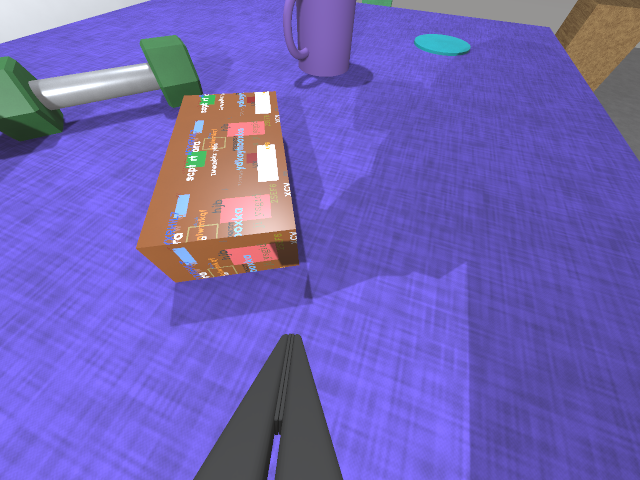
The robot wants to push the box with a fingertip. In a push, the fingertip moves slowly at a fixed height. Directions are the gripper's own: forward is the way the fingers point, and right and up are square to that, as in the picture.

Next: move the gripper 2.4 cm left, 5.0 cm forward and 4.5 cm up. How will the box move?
It slides along with almost no turn.
